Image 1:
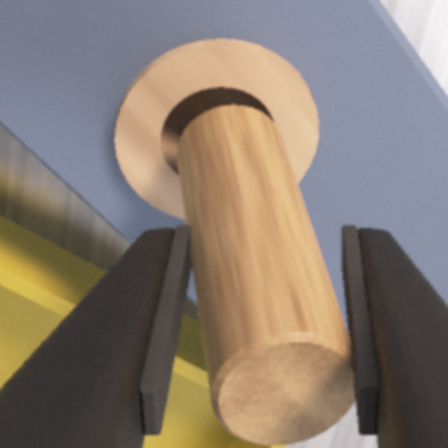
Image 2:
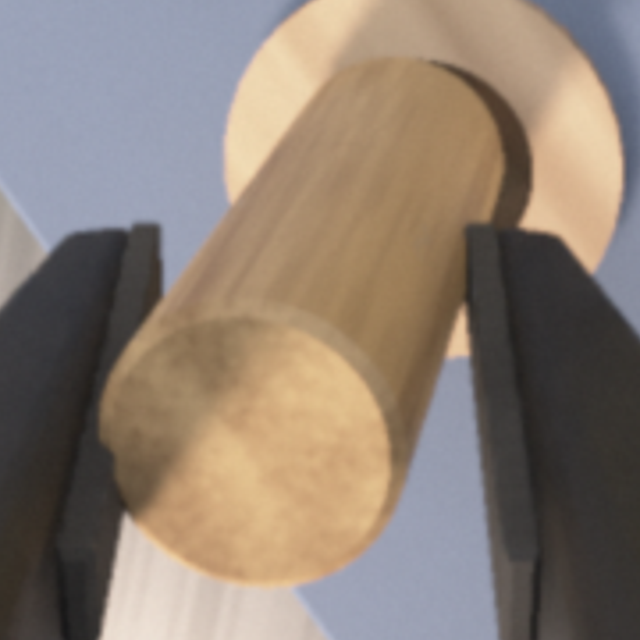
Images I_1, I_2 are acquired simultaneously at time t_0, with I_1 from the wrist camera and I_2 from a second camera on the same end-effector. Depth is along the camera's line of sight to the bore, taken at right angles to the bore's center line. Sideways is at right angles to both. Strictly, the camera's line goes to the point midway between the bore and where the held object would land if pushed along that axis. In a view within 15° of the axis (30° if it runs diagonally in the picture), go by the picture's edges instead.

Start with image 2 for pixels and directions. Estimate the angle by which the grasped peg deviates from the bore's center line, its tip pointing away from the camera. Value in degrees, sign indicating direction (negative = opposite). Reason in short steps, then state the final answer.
If it were straight, the grasped peg would be seen about 18° from end-on
It's seen about 19° from end-on
Its rear end leans 19 - 18 = 1° away from the camera, so its tip points toward the camera
Answer: -1

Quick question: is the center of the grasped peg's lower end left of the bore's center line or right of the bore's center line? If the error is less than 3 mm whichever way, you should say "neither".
neither

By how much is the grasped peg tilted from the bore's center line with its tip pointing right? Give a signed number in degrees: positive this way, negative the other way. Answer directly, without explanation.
-1

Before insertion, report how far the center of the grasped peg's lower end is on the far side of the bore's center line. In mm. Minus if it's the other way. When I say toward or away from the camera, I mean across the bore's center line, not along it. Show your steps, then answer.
Image 2: tip at [398, 157], bore at [420, 170]
Image 1: tip at [230, 150], bore at [218, 138]
Let g be the gap along the axis, d the offset away from image 2's camera, and s the offset to the right in image 2
s ≈ -1.6 mm
In image 2 it looks -0.1 mm out along the axis: 0.31 g + 0.95 d + 0.02 s = -0.1
In image 1 it looks 1.7 mm out along the axis: 0.51 g - 0.71 d - 0.48 s = 1.7
Solving: g = 1.2 mm, d = -0.5 mm
Answer: -0.5
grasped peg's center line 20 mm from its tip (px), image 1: [253, 248]
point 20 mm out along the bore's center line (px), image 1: [239, 236]
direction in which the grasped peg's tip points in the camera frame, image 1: [-0.17, -0.51, 0.84]
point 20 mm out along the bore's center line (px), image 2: [366, 278]
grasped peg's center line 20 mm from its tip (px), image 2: [340, 271]
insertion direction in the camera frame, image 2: [0.17, -0.25, 0.95]
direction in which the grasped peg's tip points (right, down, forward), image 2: [0.17, -0.26, 0.95]
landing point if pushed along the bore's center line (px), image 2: [400, 151]
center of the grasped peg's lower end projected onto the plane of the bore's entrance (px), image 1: [228, 145]
